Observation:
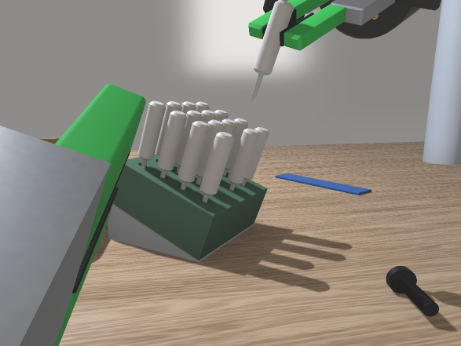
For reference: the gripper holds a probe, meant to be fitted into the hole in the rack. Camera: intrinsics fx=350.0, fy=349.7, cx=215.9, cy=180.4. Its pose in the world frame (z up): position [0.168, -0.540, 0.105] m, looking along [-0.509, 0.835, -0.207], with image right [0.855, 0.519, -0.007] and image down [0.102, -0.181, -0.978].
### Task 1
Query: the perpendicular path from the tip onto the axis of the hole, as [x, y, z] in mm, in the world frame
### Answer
[-0.4, -1.3, 0.1]
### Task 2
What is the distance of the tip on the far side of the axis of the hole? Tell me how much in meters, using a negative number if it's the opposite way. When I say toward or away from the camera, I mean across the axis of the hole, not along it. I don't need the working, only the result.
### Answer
+0.0010
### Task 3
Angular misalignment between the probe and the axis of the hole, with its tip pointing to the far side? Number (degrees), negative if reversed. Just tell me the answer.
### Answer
+0.2
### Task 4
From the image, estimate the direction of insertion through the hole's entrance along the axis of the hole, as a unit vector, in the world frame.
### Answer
[-0.34, 0.00, -0.94]
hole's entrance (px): (219, 193)
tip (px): (251, 101)
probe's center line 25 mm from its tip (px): (264, 64)
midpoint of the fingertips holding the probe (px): (271, 37)
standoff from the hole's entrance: 0.0724 m
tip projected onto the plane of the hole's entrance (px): (220, 193)
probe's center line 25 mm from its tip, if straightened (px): (264, 64)
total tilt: 0.2 deg
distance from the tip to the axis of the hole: 0.0013 m
